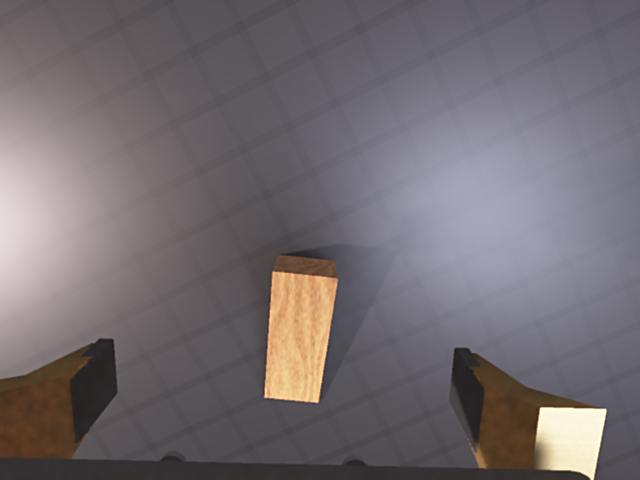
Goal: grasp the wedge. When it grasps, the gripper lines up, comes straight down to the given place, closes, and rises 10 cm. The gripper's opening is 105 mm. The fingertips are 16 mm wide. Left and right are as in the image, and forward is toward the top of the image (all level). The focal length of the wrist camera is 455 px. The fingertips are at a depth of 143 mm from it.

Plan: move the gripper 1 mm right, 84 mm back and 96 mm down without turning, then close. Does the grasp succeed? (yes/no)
no

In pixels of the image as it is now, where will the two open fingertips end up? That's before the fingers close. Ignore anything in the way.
[206, 420] and [393, 425]

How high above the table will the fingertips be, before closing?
5 mm

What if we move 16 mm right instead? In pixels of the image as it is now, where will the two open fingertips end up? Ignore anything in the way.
[168, 366] and [502, 374]

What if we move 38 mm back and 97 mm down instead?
[201, 342] and [395, 347]
